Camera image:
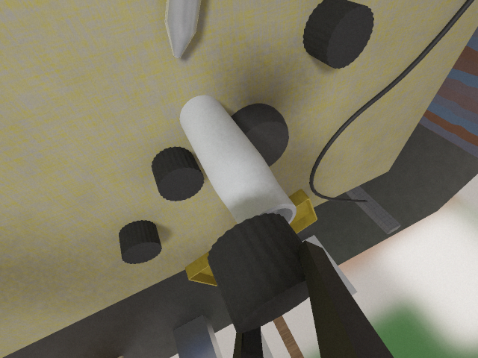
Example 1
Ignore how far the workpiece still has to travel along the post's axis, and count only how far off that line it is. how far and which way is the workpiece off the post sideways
14.2 mm left

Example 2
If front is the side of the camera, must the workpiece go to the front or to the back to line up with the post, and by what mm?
To the back, 16.6 mm.

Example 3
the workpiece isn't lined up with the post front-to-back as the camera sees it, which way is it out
forward, toward the camera

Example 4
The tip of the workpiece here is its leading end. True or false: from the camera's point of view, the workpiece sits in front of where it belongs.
True
